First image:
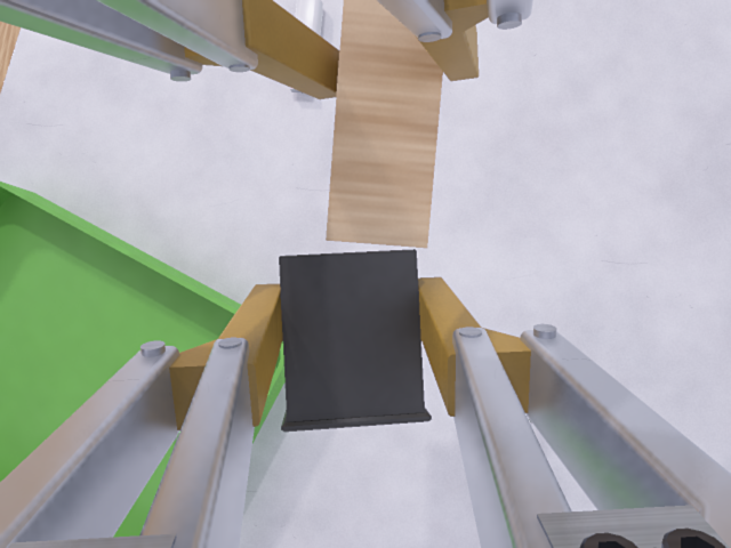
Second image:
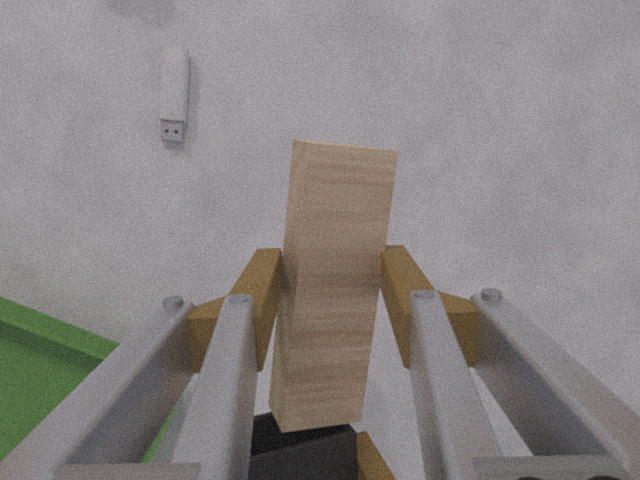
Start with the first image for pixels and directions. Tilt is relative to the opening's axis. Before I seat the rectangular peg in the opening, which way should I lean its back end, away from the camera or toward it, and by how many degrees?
Away from the camera, by 5.0 degrees.

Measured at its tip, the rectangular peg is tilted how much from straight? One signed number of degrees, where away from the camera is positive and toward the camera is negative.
+5.0°

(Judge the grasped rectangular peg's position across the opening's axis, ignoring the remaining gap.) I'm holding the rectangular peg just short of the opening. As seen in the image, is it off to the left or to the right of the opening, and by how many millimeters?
To the right, 8.3 mm

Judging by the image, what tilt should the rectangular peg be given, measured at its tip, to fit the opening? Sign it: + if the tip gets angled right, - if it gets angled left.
7.4°

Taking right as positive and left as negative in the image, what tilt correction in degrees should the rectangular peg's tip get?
7.4°
